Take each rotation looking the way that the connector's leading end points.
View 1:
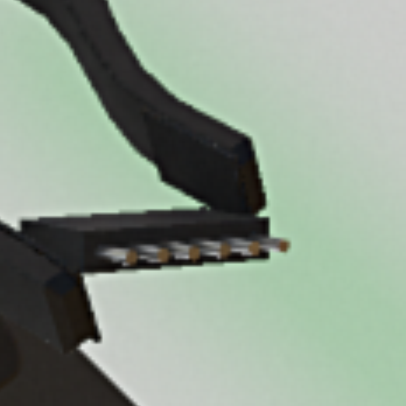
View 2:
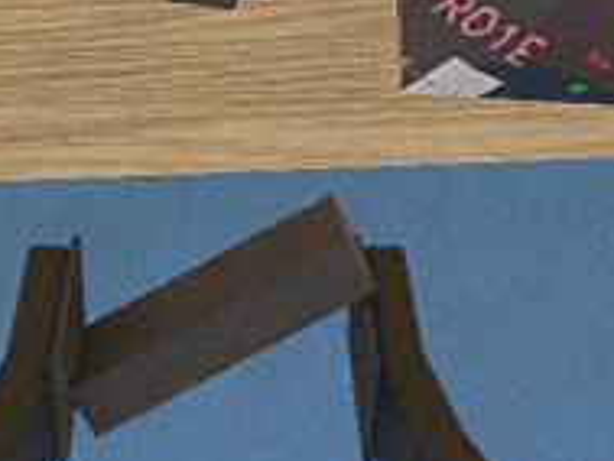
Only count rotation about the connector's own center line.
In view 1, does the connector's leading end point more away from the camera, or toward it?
Toward
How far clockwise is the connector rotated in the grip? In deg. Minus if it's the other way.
-29
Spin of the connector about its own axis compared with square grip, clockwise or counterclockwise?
Counterclockwise
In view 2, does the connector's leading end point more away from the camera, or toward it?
Away
